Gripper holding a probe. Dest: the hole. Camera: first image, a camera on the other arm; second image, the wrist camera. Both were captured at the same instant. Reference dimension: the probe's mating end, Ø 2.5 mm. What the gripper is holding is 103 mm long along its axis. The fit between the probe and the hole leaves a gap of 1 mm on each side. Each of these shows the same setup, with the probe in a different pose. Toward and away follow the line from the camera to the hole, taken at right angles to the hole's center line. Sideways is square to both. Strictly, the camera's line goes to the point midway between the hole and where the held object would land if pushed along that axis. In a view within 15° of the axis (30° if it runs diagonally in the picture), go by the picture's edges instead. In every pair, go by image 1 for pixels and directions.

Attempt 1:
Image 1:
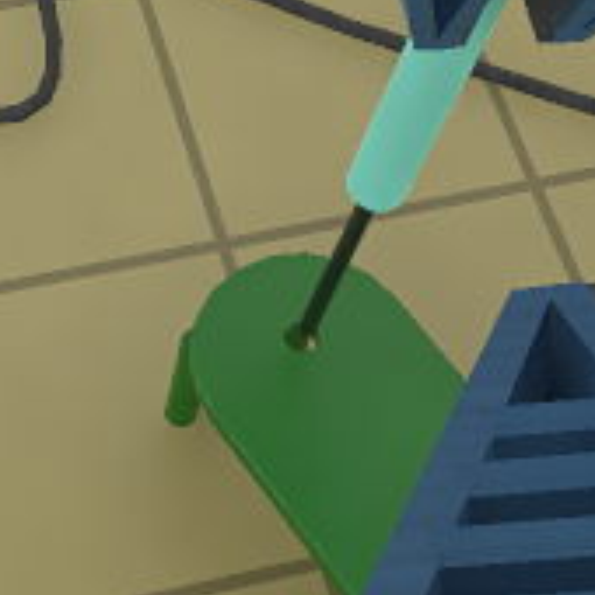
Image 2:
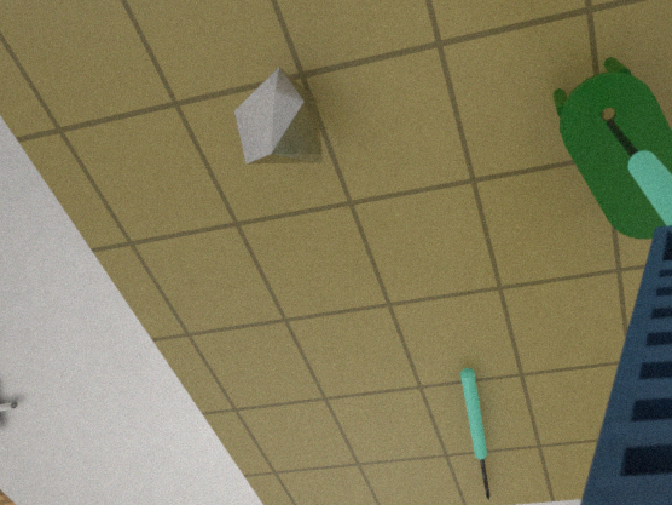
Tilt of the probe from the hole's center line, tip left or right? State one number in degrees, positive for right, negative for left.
-2

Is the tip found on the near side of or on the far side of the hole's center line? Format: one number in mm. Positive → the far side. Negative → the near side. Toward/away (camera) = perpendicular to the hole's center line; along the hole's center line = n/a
-1.3

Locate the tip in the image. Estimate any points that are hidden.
(301, 339)

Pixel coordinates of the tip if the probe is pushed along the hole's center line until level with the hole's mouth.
(299, 343)

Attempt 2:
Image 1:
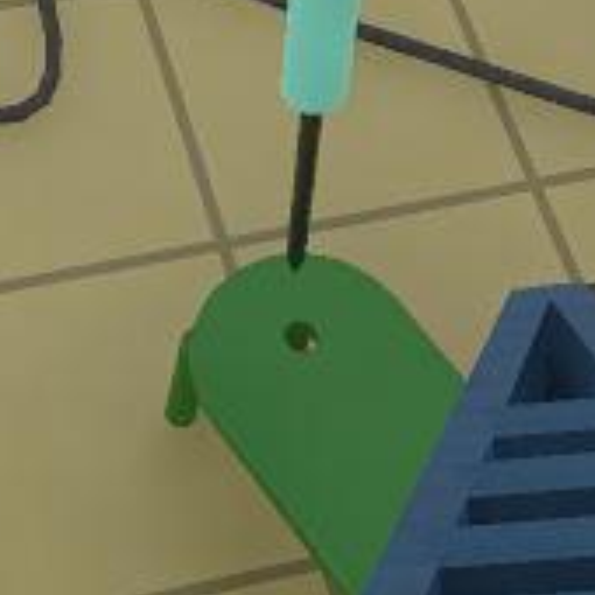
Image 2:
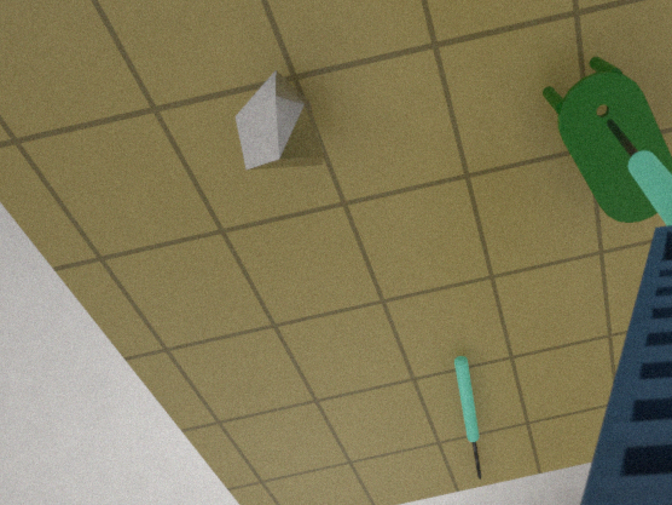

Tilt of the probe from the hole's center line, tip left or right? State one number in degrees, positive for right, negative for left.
6

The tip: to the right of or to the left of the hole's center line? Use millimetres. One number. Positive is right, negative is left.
-3.9

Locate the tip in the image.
(294, 271)

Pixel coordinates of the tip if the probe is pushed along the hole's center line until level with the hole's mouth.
(275, 326)

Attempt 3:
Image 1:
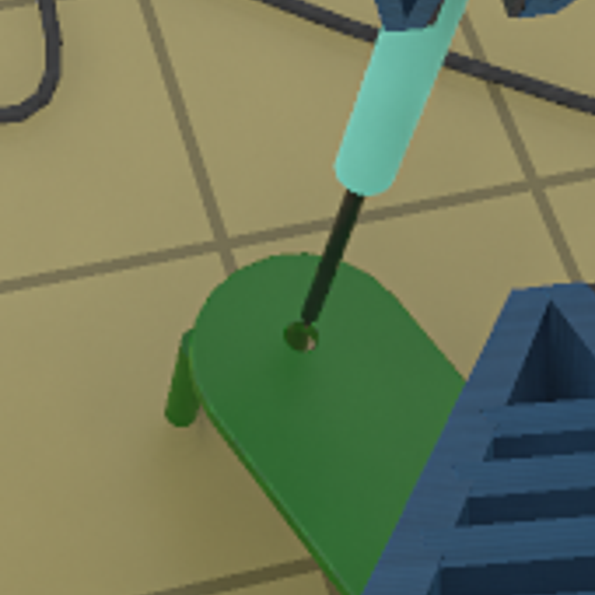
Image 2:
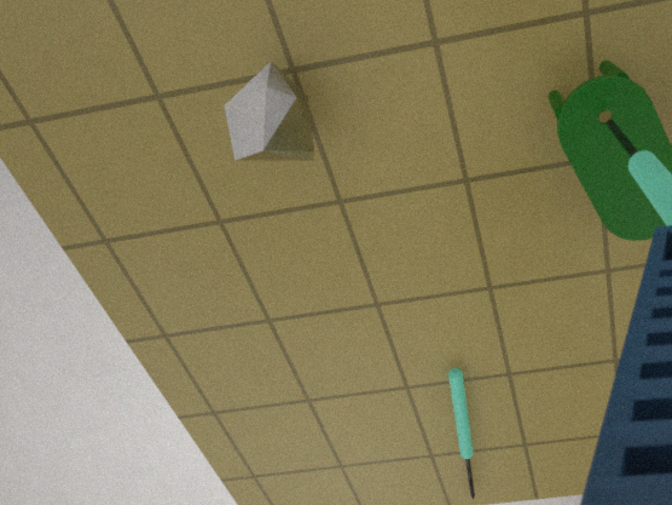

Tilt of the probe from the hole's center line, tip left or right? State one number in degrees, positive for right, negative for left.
0

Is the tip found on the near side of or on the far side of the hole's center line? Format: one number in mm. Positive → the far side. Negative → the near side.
0.0

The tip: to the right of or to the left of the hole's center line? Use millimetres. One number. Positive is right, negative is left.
0.0

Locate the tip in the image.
(305, 326)

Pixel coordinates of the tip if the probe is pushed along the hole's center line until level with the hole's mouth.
(302, 335)

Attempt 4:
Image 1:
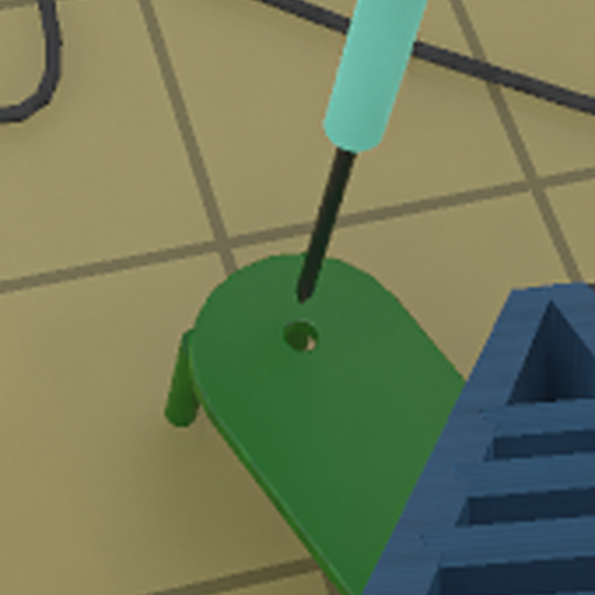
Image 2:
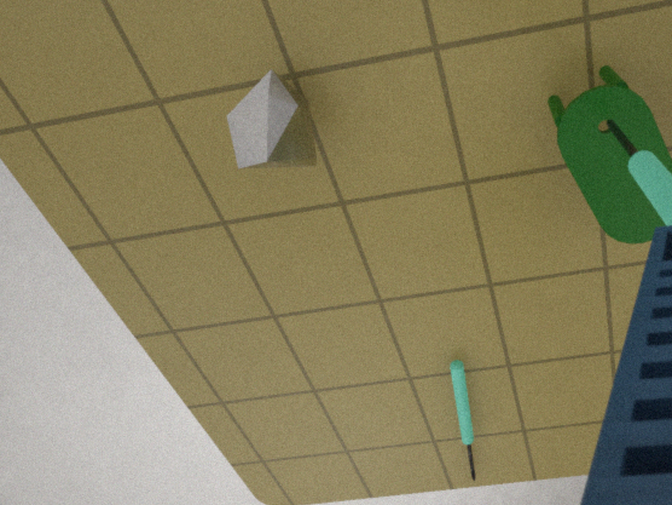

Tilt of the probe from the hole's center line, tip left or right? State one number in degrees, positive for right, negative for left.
2

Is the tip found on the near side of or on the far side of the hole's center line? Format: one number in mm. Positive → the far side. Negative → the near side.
3.0

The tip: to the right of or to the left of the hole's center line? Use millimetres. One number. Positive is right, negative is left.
-1.7

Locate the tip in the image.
(300, 303)

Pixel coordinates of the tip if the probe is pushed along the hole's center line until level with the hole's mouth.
(297, 313)

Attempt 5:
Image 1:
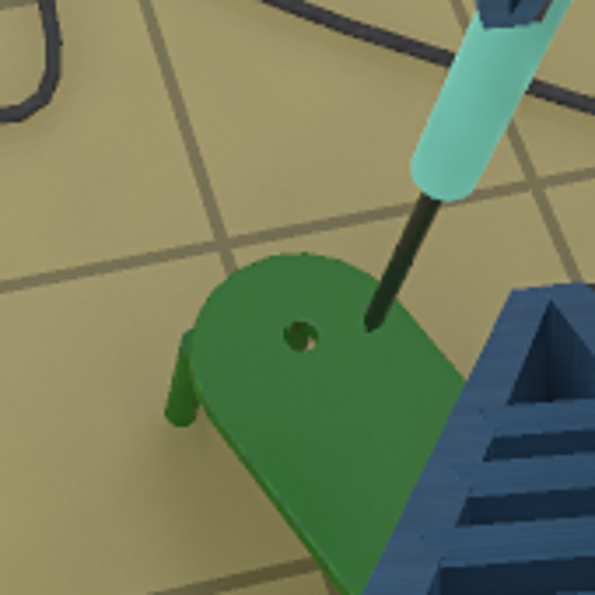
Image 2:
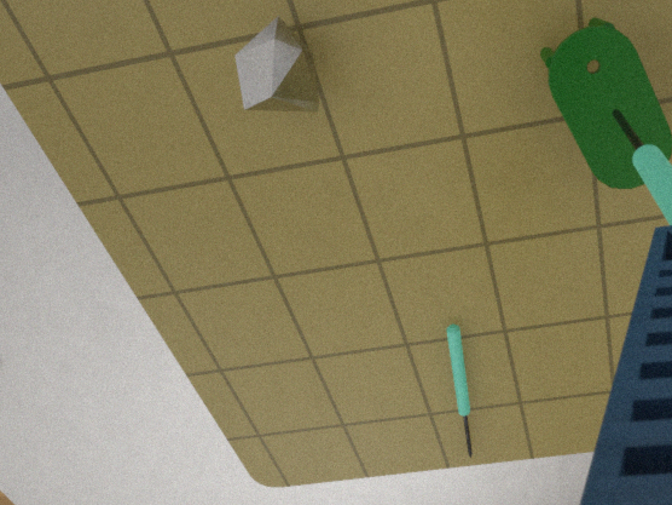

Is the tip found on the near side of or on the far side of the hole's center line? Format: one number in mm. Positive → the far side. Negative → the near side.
-7.0

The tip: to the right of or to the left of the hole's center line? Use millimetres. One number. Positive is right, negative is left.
7.7

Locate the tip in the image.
(367, 331)

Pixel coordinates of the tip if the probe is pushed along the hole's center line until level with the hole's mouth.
(336, 399)
